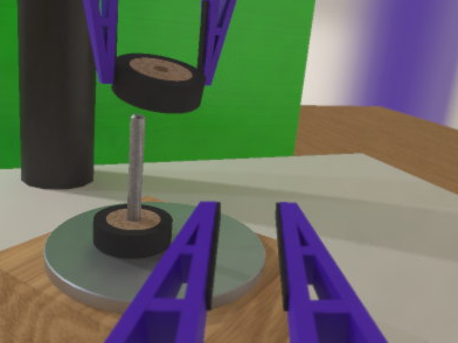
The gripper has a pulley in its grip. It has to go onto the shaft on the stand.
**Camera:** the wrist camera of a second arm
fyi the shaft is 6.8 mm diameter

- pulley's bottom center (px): (156, 95)
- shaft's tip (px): (138, 114)
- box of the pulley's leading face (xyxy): [111, 78, 200, 114]
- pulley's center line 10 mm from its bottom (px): (160, 74)
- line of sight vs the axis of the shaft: 78°
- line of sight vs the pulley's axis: 69°

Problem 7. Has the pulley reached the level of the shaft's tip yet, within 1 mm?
no
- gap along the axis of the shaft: 12 mm
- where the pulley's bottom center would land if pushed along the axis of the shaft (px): (155, 123)
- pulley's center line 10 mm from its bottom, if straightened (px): (157, 72)

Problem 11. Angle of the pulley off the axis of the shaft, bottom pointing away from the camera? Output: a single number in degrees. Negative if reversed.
+11

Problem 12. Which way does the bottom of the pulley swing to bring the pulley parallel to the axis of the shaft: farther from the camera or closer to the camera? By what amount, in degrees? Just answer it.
11° closer

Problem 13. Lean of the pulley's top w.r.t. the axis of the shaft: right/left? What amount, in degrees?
6° right

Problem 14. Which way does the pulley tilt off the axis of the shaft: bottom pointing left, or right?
left

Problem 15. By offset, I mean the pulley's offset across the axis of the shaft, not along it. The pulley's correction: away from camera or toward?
Away from the camera.

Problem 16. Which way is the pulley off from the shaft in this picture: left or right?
right

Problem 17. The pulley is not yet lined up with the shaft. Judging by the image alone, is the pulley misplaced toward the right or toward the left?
Toward the right
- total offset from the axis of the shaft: 17 mm
